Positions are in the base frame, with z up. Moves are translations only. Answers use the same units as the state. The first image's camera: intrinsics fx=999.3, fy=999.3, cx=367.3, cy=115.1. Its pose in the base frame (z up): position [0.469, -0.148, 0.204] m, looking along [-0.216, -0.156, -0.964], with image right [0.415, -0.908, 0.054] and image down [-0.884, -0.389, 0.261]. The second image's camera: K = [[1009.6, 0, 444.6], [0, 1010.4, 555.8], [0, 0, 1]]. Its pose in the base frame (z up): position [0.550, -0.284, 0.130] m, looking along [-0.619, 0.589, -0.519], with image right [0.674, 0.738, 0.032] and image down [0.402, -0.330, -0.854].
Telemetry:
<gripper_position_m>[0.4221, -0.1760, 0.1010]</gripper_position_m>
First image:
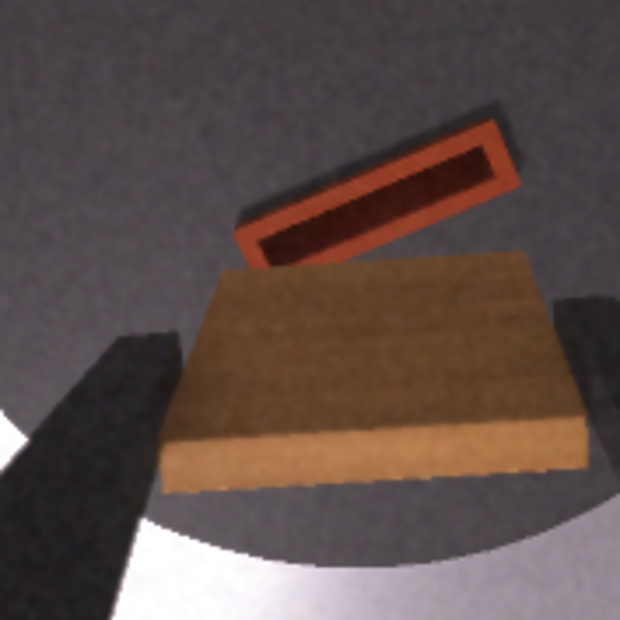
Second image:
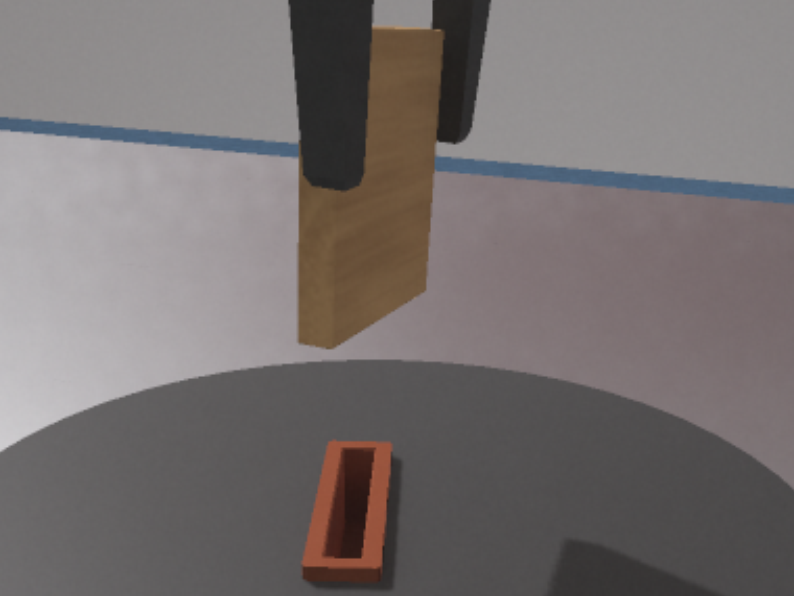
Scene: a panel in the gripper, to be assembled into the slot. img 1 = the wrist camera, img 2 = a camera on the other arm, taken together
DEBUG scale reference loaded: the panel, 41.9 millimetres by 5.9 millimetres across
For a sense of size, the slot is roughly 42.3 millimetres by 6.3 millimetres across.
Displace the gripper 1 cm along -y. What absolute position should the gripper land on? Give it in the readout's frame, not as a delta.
[0.4221, -0.1860, 0.1010]

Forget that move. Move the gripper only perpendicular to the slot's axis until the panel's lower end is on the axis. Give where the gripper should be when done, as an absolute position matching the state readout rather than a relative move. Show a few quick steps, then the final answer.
Now at [0.4221, -0.1760, 0.1010]
Move by [-0.0010, -0.0033, 0.0000]
x: 0.4221 - 0.0010 = 0.4211
y: -0.1760 - 0.0033 = -0.1793
z: 0.1010 + 0.0000 = 0.1010
Answer: [0.4211, -0.1793, 0.1010]
